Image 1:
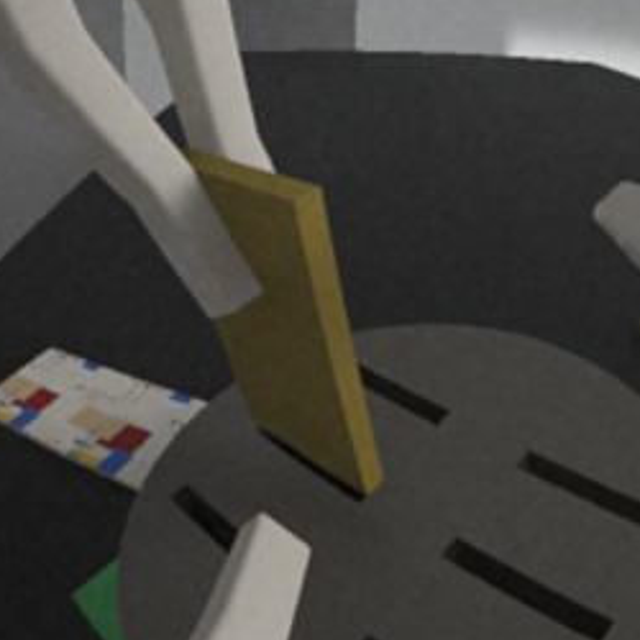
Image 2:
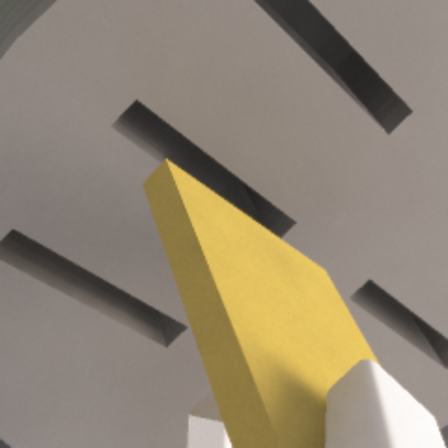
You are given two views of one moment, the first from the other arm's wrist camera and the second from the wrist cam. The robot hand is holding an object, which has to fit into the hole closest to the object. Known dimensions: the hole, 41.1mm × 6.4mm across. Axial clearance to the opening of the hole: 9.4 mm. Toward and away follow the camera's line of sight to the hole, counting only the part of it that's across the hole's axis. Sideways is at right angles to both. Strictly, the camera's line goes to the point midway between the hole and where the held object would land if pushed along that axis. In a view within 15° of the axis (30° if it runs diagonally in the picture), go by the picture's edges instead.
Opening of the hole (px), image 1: x=310, y=457
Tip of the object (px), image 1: x=313, y=449
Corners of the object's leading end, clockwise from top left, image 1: x=252, y=420, x=268, y=407, x=383, y=479, x=367, y=496
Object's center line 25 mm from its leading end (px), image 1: x=289, y=377
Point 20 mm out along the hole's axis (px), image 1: x=292, y=406
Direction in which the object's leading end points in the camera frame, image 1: [0.08, 0.83, 0.55]
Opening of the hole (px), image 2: x=211, y=178
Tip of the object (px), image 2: x=241, y=230
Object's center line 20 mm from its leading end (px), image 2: x=275, y=300
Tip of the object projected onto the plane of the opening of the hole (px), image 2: x=227, y=201
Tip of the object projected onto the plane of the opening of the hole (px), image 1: x=321, y=471
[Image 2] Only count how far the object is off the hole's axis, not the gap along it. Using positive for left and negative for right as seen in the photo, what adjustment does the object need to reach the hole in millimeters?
+1 mm
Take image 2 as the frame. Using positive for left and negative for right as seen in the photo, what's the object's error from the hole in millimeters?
-1 mm
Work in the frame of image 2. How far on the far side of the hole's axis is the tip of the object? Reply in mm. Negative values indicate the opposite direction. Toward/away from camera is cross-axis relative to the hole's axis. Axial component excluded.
6
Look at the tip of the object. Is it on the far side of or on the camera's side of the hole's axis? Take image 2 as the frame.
Far side
